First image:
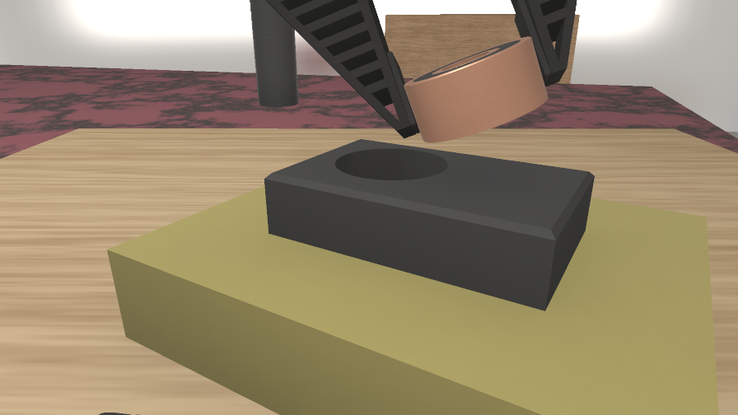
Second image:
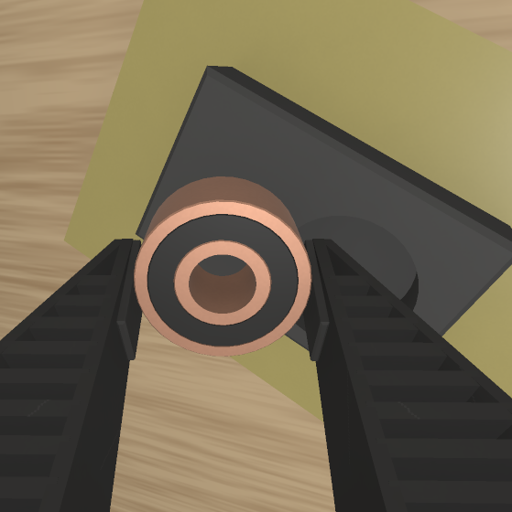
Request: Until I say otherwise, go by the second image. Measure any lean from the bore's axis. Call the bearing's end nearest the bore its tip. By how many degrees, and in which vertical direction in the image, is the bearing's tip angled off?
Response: 3° up
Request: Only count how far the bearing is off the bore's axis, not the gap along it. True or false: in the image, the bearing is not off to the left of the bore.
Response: False
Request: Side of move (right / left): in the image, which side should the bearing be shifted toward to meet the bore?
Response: Right
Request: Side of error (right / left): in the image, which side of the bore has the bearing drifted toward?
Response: Left
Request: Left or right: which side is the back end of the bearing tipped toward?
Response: Right
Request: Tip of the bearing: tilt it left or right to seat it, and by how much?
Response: Right by 21°
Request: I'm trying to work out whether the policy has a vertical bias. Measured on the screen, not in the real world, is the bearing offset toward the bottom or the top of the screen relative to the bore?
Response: Top
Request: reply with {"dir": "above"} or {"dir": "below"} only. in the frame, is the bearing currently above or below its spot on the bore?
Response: {"dir": "above"}
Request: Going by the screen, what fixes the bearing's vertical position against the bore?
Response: Bring it lower
